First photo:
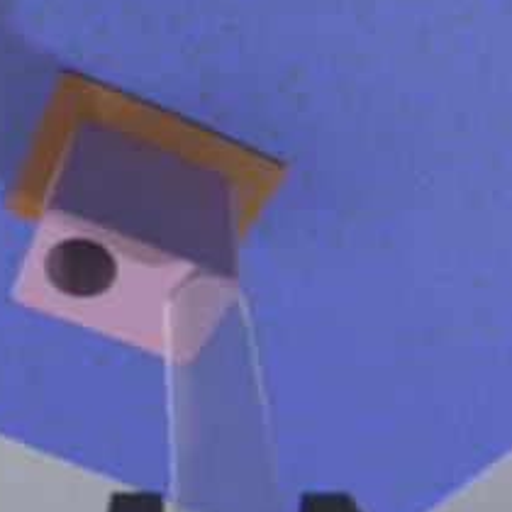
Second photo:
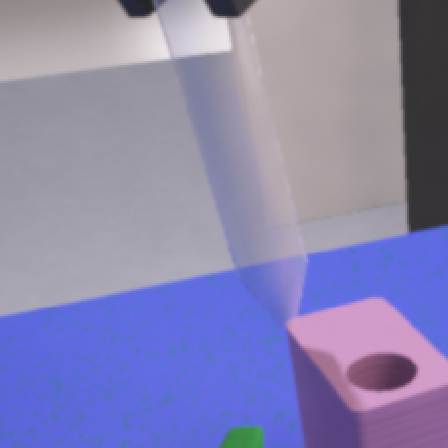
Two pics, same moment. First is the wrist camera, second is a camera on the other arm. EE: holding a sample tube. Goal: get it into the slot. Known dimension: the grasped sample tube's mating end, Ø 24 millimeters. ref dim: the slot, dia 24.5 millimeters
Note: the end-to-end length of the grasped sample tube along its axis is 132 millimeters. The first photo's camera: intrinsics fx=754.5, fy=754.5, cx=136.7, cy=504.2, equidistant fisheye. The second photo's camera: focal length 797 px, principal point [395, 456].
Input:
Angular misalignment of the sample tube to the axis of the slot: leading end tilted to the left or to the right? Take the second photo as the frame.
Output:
right

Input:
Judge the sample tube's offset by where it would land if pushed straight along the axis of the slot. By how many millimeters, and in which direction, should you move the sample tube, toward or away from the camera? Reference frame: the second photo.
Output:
24.8 mm toward the camera

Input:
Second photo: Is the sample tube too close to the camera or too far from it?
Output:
Too far
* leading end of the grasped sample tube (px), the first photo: [200, 273]
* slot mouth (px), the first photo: [80, 268]
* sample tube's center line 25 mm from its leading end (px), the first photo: [205, 317]
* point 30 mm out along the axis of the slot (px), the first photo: [67, 324]
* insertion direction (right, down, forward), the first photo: [0.07, -0.79, 0.61]
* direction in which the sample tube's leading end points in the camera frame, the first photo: [0.00, -0.75, 0.67]
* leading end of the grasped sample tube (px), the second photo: [287, 323]
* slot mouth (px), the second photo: [382, 371]
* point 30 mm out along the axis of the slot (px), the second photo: [376, 291]
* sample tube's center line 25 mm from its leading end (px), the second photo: [269, 259]
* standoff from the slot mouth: 8.3 mm
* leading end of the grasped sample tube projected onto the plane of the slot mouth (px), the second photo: [290, 343]
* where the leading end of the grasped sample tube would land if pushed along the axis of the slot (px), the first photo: [200, 259]

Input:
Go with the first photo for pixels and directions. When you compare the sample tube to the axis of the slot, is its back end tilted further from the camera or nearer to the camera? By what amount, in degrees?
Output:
5° nearer

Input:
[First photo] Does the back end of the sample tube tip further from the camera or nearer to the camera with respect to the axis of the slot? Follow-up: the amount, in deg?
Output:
5° nearer
